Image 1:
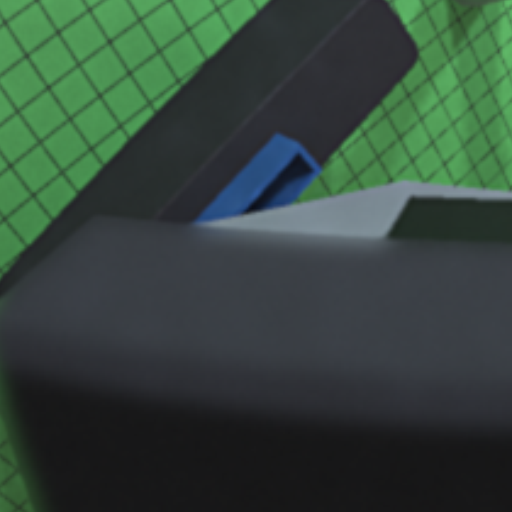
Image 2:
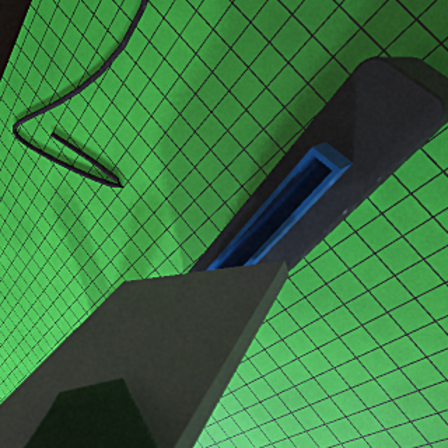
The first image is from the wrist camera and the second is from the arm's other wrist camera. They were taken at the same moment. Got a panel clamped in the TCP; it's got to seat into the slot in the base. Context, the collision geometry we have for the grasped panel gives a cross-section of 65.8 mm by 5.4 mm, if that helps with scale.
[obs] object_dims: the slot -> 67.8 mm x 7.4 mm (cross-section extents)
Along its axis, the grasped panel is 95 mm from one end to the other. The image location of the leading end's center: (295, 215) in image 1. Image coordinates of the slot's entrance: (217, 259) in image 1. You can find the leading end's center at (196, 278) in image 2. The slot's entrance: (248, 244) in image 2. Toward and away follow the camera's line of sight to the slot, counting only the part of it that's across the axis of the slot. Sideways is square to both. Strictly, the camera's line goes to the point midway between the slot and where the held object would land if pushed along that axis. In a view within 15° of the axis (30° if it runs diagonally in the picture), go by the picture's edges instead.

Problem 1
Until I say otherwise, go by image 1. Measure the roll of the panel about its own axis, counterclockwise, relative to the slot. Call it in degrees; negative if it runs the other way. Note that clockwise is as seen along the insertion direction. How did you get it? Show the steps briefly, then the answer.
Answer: Across its leading end, its midline runs from (294, 204) to (297, 225)
Matched to the slot, that would run from (288, 207) to (302, 222)
So it's rolled about 38° clockwise
Final answer: -38
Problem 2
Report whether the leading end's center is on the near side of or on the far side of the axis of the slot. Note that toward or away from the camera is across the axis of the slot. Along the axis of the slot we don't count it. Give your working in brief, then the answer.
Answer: Image 1: leading end at (295, 215), slot at (217, 259)
Image 2: leading end at (196, 278), slot at (248, 244)
Let g be the gap along the axis, d the offset away from image 1's camera, and s the offset downward in image 1
s ≈ -20.7 mm
In image 1 it looks 7.3 mm out along the axis: 0.51 g + 0.86 d + 0.09 s = 7.3
In image 2 it looks 0.2 mm across the axis (down is positive): -0.93 d - 0.37 s = 0.2
Solving: g = 4.4 mm, d = 8.0 mm
Final answer: Far side
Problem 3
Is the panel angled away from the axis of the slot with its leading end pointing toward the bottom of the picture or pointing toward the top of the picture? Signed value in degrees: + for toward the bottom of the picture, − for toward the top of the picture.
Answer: 6
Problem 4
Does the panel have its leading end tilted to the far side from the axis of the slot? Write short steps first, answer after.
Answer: Leading end at (295, 215)
30 mm back along its center line: (353, 229)
If it were straight, that would be at (360, 254)
The difference has a component of 18.7 px to the near side
At about 3.64 px/mm, that's 18.7 / 3.64 = 5.1 mm
Its back end leans asin(5.1 / 30) = 10° that way, so its leading end points to the far side
Final answer: Yes
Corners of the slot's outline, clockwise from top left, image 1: (298, 151), (315, 170), (138, 366), (117, 350)
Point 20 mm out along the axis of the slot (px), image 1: (251, 289)
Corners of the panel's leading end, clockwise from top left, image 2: (123, 281), (285, 260), (289, 274), (128, 292)
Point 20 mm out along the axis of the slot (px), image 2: (222, 261)
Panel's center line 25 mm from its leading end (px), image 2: (166, 315)
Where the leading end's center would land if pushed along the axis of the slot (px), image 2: (202, 274)
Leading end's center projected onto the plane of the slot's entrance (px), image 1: (287, 209)
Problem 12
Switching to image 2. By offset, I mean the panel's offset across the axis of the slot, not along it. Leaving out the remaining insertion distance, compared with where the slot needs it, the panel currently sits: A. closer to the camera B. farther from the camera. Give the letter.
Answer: B
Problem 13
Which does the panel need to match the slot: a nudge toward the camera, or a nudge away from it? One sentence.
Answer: It needs a nudge toward the camera.
